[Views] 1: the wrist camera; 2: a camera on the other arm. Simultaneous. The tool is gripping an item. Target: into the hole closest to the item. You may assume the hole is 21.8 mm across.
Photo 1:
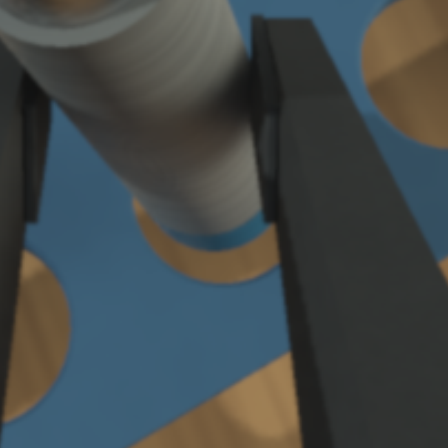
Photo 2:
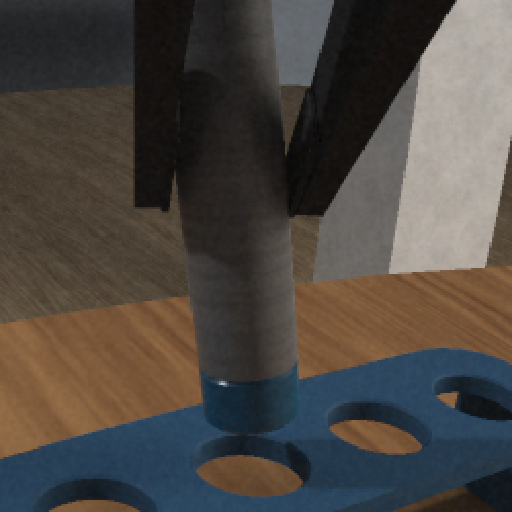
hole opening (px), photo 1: (221, 190)
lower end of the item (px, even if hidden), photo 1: (215, 176)
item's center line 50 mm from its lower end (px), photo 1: (143, 54)
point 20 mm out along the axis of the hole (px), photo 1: (228, 153)
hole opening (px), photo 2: (251, 462)
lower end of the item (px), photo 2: (251, 413)
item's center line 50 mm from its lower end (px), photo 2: (227, 139)
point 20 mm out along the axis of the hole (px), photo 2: (262, 366)
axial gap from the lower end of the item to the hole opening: 10.8 mm
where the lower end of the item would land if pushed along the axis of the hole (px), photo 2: (246, 463)
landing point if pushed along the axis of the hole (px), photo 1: (212, 195)

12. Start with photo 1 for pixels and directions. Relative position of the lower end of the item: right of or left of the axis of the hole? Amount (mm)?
left, 1.1 mm

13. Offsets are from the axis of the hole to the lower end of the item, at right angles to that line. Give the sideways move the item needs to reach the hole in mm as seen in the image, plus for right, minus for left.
+1.1 mm

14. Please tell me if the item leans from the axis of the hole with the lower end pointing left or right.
right

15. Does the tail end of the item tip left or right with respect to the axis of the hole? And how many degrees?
left, 9°

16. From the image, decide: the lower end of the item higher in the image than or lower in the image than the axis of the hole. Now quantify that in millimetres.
lower, 0.6 mm

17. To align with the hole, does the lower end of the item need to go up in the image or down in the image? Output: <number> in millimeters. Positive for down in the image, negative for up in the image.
-0.6

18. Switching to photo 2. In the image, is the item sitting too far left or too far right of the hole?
Left

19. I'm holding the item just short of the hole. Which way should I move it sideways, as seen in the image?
Right.

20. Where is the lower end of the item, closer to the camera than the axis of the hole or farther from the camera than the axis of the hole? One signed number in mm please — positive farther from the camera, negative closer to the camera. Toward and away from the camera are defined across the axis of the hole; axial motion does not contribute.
-0.8

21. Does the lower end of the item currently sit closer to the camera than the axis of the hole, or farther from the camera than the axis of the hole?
closer
